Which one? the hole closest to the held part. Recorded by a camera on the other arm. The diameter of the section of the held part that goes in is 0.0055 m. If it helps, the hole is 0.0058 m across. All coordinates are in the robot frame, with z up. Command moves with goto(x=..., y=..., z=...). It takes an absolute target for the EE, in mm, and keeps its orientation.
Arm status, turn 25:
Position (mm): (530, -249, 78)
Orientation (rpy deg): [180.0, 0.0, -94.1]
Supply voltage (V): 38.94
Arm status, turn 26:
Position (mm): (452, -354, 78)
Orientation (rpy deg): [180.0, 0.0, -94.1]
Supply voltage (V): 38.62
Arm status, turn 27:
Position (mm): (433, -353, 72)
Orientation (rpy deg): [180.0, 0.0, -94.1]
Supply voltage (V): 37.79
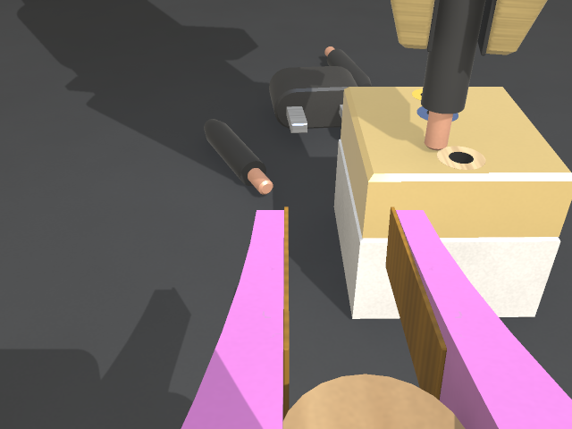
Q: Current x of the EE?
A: 433 mm

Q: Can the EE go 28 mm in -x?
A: goto(x=405, y=-353, z=72)

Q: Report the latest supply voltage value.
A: 37.79 V
